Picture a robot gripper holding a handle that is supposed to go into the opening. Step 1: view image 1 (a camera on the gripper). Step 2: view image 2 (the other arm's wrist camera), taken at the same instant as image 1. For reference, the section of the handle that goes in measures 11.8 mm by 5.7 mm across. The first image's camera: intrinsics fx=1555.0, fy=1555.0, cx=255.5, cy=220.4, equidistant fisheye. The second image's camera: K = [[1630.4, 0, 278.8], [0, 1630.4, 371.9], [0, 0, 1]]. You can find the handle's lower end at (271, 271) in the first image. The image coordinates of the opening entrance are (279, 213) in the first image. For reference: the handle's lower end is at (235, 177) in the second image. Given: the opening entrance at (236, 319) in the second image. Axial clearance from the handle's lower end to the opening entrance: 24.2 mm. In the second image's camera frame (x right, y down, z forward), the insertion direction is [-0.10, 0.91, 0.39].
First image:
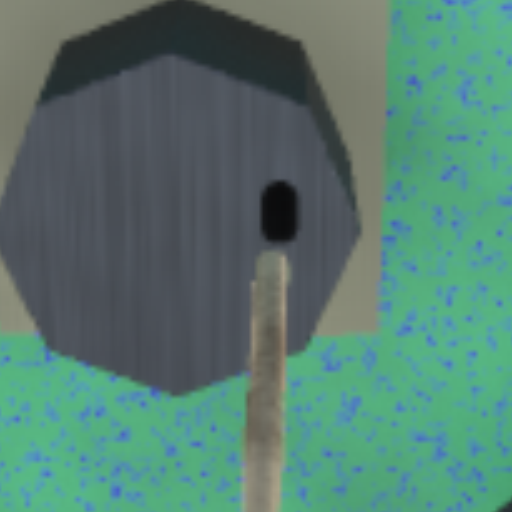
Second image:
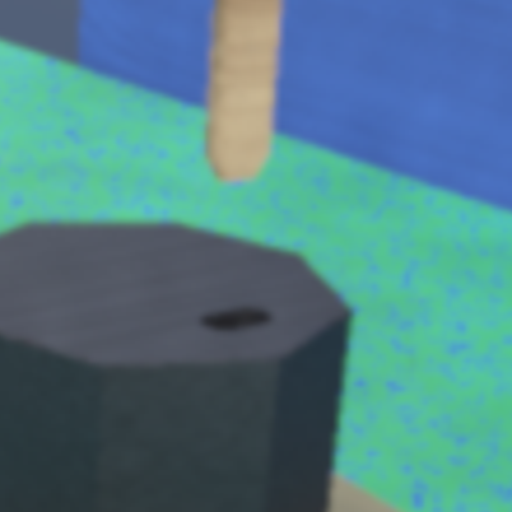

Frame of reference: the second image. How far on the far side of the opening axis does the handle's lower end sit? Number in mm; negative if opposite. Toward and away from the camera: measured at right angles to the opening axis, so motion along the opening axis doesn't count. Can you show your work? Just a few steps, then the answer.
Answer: The second image: leading end at (235, 177), opening at (236, 319)
The first image: leading end at (271, 271), opening at (279, 213)
Let g be the gap along the axis, d the offset away from the second image's camera, and s the offset to the right in the second image
s ≈ -2.3 mm
In the second image it looks 22.6 mm out along the axis: 0.93 g + 0.36 d = 22.6
In the first image it looks 10.5 mm out along the axis: 0.38 g - 0.63 d - 0.68 s = 10.5
Solving: g = 24.2 mm, d = 0.4 mm
=> 0.4
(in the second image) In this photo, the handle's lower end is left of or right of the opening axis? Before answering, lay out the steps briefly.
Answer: Leading end at (235, 177), opening at (236, 319)
Gap along the axis ≈ 24.2 mm
Pushed straight in, it lands at (223, 317)
Its miss has a component of 13.7 px left
Scale that way ≈ 6.02 px/mm
Offset = 13.7 / 6.02 = 2.3 mm
=> left
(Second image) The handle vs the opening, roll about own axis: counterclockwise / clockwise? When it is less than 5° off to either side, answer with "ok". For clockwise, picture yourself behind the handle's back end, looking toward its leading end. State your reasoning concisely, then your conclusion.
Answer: Across its leading end, its midline runs from (218, 179) to (252, 175)
Matched to the opening, that would run from (218, 179) to (252, 174)
So it's rolled about 1° clockwise
=> ok
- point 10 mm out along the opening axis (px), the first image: (280, 233)
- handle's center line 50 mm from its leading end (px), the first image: (265, 408)
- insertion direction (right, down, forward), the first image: [0.00, -0.38, 0.92]
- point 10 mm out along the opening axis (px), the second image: (242, 262)
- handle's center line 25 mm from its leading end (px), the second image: (246, 20)
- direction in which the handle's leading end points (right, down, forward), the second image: [-0.08, 0.92, 0.37]
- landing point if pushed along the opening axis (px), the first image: (270, 220)
